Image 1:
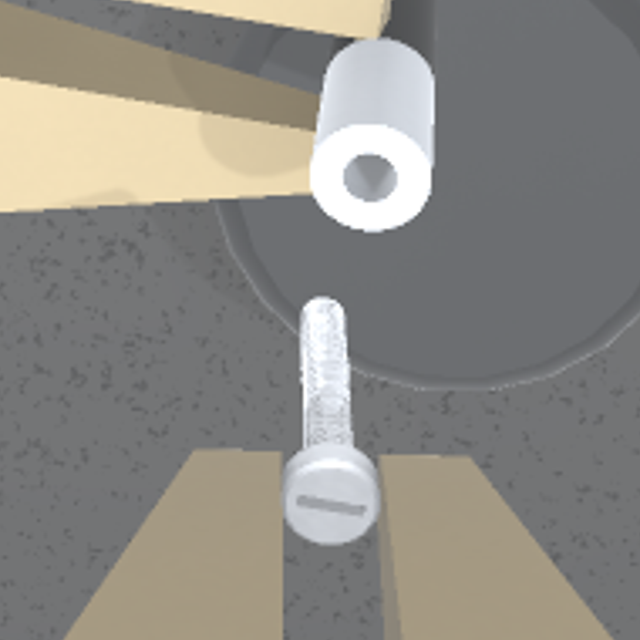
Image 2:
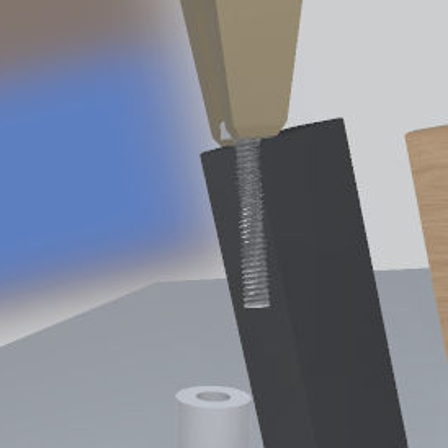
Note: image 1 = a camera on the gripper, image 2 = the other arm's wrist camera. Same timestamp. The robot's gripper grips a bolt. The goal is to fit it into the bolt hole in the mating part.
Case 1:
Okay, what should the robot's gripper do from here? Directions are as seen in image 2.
Swing the bolt's rear end 4° right and 5° toward the camera, pivoting on its tip. Move the bolt 4.8 mm left and 1.7 mm away from the camera. Then push it straight in.
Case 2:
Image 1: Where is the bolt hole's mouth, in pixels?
(370, 178)
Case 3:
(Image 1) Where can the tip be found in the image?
(322, 315)
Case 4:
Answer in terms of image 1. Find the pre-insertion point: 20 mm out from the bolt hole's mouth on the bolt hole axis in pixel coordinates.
(354, 338)
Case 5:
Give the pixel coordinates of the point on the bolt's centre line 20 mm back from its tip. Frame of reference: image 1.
(330, 496)
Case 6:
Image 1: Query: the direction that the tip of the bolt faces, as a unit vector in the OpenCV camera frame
[0.05, -0.32, 0.94]
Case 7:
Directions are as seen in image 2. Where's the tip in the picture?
(256, 306)
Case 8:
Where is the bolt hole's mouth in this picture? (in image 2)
(213, 396)
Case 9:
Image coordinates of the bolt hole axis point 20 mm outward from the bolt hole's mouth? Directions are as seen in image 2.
(215, 226)
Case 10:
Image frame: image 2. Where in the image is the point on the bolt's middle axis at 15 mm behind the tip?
(248, 173)
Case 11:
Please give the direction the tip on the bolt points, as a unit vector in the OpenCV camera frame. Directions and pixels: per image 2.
[0.07, 1.00, 0.05]
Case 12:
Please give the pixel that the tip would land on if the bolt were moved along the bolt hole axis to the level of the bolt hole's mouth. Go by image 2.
(255, 402)
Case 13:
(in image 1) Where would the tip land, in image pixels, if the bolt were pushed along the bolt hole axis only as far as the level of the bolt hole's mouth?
(334, 228)
